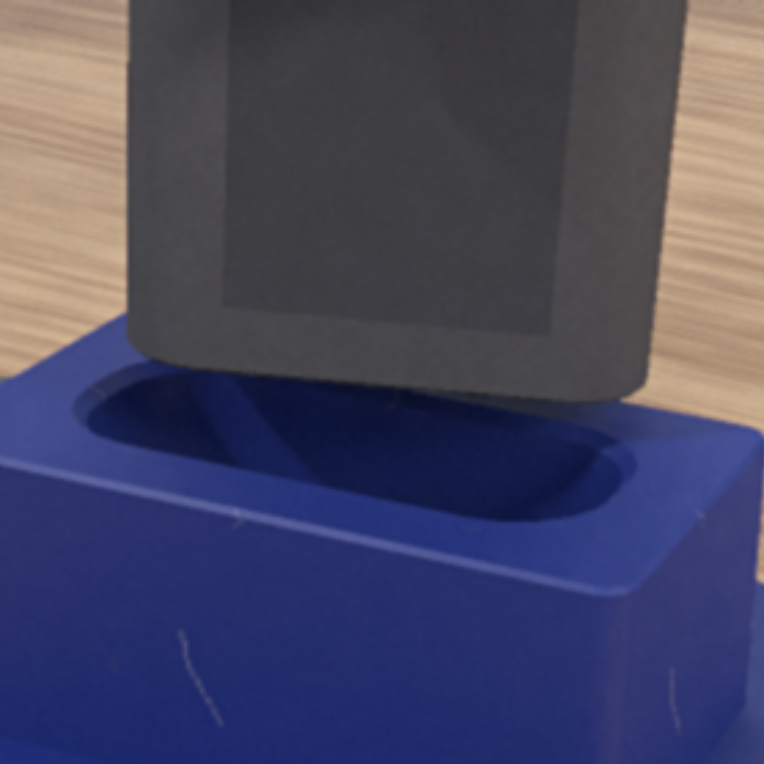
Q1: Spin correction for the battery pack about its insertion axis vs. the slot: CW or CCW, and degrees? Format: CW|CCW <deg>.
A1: CW 22
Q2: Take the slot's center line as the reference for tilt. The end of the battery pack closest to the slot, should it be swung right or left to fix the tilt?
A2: It should be swung right.
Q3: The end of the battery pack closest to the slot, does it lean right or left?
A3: It leans left.
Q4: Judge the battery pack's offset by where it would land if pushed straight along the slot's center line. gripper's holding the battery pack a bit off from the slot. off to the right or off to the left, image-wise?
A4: to the right
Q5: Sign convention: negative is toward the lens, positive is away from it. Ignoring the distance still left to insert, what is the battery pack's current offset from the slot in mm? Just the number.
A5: 6.5
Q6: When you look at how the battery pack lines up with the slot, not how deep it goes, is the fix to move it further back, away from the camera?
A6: No
